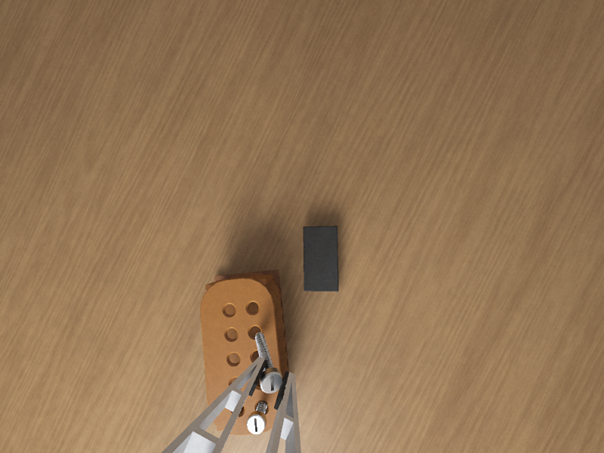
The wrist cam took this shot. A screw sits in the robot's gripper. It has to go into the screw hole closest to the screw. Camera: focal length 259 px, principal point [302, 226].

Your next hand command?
Swing the screw's rear end 21° left and 11° up in the image, pivoting on its tip. Shift the screw 0.31 cm left and 0.12 cm up in the image. Then guide it straight in.
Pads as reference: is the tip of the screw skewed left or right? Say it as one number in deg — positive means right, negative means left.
-24
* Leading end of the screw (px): [259, 336]
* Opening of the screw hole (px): [254, 332]
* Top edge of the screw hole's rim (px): [255, 326]
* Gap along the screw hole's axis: 0.24 cm
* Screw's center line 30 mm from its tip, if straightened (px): [243, 360]
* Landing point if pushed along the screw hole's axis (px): [260, 334]
